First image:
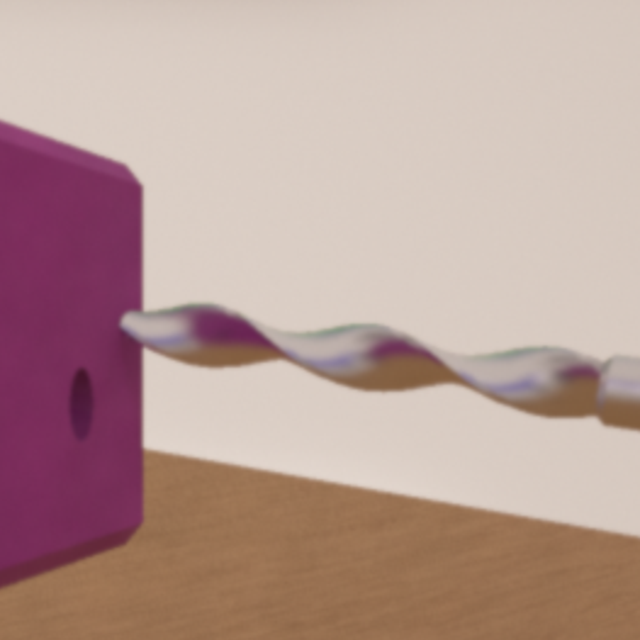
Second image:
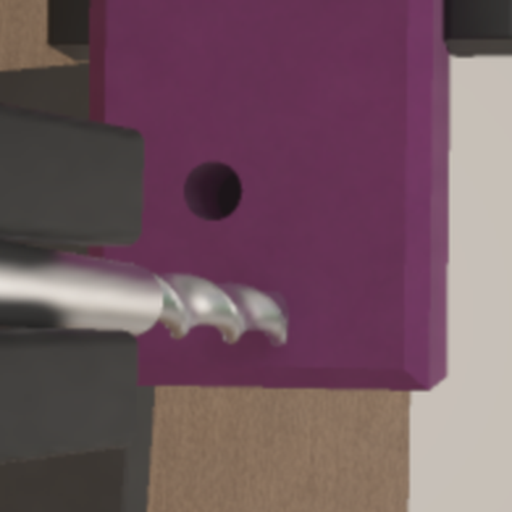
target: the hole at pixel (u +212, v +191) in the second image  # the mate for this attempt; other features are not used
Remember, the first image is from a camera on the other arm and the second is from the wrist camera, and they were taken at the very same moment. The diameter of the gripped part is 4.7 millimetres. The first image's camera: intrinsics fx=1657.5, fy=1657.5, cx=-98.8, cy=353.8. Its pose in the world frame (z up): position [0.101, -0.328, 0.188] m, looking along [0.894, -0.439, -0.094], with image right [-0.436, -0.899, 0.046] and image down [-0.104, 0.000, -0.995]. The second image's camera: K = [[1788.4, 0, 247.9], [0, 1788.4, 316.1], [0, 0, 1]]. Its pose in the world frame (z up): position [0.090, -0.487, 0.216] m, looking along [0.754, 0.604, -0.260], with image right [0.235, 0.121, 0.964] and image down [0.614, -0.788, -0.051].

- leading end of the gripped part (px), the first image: (131, 325)
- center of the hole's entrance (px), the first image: (81, 404)
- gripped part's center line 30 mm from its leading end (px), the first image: (563, 383)
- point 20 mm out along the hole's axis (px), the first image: (385, 408)
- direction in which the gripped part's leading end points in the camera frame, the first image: [-0.87, -0.14, 0.47]
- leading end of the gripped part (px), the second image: (276, 319)
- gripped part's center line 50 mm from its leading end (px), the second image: (16, 285)
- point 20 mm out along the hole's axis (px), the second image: (158, 178)
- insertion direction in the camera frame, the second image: [0.18, -0.02, 0.98]
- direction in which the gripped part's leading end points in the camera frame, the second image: [0.31, 0.04, 0.95]
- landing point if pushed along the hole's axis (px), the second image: (277, 319)
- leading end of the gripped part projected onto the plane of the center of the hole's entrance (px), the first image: (127, 325)
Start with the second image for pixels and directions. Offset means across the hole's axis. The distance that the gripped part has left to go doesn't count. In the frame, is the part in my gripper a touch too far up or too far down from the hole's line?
down
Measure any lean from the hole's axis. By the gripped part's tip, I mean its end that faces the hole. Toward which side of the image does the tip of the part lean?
Right
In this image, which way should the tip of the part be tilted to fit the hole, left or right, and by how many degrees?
Left, 7.8 degrees
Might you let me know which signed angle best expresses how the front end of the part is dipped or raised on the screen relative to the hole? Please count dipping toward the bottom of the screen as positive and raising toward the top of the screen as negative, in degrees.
+3.5°
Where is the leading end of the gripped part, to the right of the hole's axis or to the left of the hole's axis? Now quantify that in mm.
right, 5.5 mm
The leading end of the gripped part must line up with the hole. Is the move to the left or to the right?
left
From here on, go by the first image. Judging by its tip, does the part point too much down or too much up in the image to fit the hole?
up
